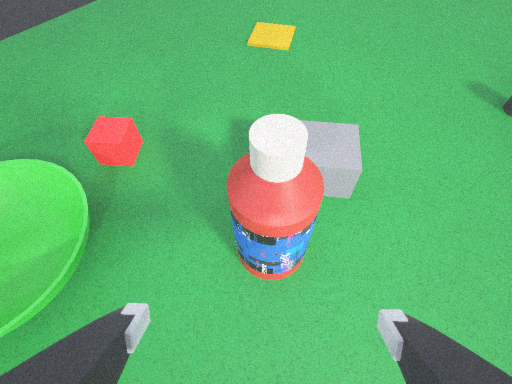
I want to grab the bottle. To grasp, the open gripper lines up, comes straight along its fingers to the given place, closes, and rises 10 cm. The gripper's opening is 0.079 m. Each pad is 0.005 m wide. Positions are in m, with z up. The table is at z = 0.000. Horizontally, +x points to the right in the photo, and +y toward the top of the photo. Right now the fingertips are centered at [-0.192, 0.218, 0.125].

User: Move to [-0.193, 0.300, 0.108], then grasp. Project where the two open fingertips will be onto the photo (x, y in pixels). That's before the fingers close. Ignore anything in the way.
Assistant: [188, 162] and [331, 163]

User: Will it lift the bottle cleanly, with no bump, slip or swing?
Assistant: Yes

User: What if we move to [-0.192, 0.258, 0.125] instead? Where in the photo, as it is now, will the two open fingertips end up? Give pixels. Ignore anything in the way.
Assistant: [169, 211] and [354, 214]

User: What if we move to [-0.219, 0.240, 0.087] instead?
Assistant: [129, 281] and [286, 285]

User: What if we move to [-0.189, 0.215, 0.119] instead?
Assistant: [161, 324] and [381, 330]

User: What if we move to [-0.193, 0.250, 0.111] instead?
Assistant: [173, 242] and [349, 245]
